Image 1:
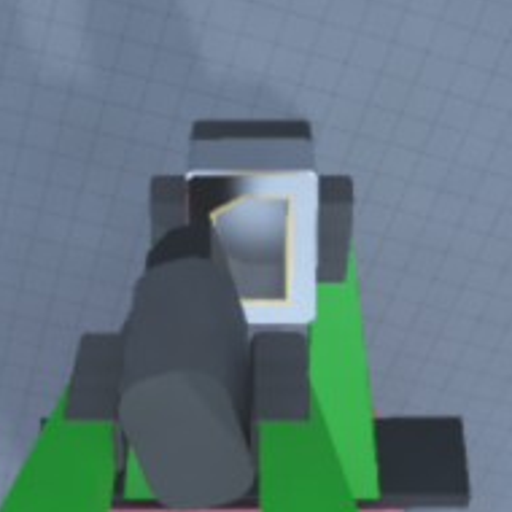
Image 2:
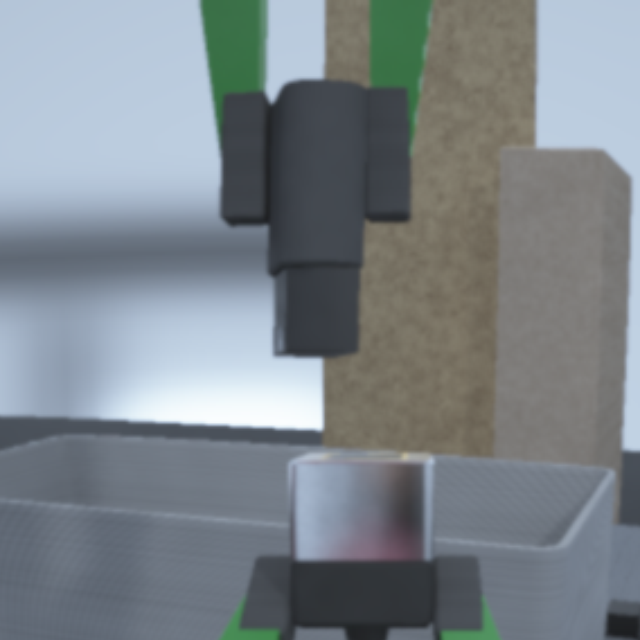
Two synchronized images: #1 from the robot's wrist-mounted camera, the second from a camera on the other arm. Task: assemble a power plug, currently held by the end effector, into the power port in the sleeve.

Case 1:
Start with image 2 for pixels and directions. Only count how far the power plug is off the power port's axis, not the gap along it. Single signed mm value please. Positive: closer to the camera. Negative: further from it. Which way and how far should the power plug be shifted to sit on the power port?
4.0

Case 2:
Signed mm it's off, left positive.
8.0 mm

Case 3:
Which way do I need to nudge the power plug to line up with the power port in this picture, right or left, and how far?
Right, 8.0 mm

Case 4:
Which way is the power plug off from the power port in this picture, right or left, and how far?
Left, 8.0 mm
